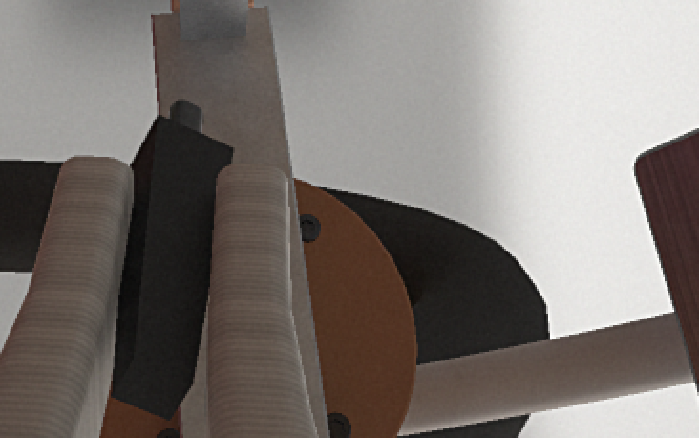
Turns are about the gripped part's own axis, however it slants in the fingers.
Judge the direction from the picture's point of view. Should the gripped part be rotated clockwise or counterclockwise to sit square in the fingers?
counterclockwise
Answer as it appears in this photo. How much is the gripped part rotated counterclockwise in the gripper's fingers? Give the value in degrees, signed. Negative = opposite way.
-24
